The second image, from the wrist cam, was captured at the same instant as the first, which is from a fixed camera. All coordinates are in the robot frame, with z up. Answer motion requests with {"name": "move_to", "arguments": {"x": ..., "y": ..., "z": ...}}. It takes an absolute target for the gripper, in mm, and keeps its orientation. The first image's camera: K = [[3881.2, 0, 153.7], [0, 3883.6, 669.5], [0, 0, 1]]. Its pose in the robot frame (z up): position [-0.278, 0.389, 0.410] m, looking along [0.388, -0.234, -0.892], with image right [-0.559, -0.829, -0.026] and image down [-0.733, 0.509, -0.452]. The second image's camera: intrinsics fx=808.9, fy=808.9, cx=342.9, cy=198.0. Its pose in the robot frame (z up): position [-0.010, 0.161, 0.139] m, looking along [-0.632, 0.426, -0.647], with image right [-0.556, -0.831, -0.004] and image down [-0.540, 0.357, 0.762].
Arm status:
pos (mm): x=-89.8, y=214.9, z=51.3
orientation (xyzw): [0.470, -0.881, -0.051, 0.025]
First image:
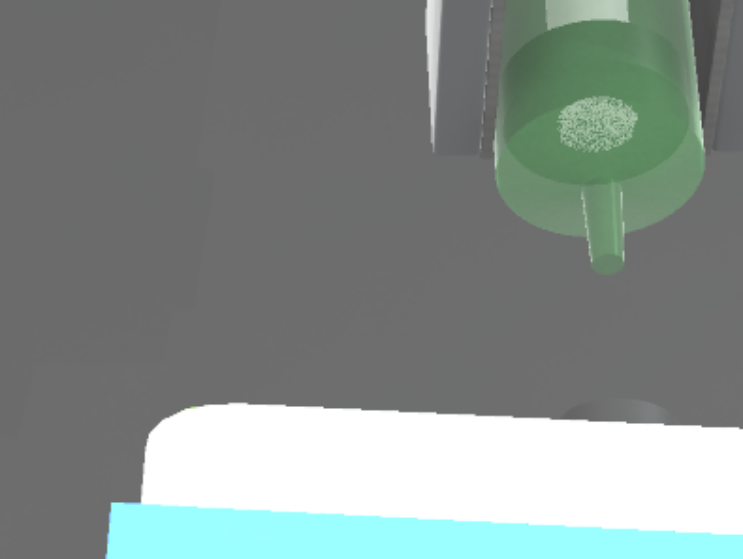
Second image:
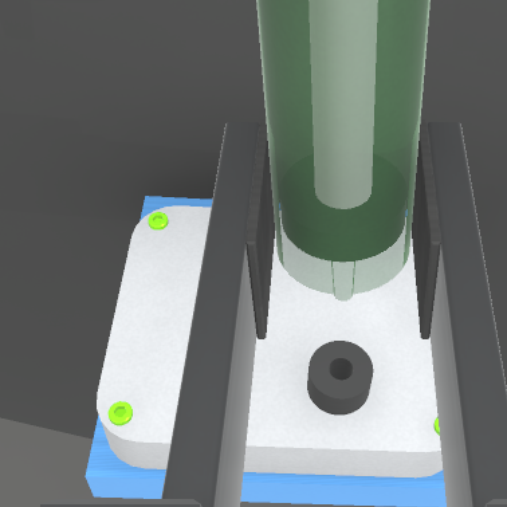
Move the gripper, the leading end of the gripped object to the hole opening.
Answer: {"name": "move_to", "arguments": {"x": -108.2, "y": 227.7, "z": 54.4}}

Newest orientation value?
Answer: [0.470, -0.881, -0.051, 0.025]
